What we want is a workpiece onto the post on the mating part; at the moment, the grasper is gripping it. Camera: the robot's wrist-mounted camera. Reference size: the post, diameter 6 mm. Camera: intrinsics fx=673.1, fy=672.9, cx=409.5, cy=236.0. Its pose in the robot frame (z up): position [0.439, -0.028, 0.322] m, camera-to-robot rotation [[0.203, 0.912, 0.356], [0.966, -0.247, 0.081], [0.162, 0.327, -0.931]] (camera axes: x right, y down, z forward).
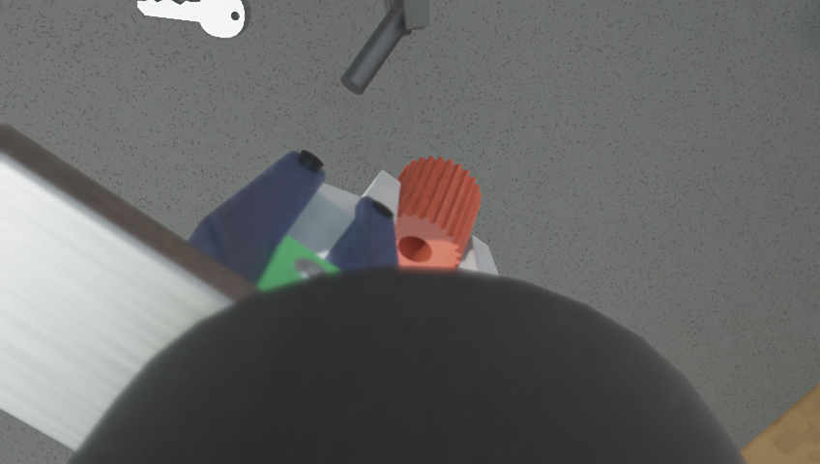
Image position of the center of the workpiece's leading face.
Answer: (439, 190)

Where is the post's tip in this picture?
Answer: (351, 86)

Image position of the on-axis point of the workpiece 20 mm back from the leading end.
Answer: (416, 245)

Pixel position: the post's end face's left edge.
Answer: (340, 78)

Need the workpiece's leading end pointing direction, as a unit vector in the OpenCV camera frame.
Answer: [0.29, -0.66, 0.69]

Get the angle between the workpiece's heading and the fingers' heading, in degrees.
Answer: 28 deg

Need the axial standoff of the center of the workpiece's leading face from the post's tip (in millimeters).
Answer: 5.6 mm

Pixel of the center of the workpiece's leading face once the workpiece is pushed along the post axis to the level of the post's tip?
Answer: (451, 172)

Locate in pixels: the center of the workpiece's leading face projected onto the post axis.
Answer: (337, 105)

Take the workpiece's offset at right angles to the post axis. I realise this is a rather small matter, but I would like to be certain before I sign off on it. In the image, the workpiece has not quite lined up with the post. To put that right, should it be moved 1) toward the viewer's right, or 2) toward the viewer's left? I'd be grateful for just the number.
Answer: 2

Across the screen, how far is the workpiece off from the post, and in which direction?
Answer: 31.1 mm to the right

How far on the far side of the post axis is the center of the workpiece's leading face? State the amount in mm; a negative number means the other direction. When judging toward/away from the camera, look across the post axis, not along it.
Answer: 9.8

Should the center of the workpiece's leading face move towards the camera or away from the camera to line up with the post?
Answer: towards

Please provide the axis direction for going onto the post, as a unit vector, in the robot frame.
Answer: [-0.56, 0.73, -0.40]

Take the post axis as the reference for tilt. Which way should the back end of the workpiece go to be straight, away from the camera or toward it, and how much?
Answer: Away from the camera, 31 degrees.

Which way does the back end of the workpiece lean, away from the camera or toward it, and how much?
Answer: Toward the camera, 31 degrees.

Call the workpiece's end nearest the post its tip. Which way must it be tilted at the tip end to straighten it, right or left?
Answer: right

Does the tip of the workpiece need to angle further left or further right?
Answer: Further right

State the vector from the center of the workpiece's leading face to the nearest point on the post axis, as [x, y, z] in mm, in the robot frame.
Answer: [-26.2, -19.3, 1.7]

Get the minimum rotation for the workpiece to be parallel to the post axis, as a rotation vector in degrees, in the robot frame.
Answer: [24, 20, 4]
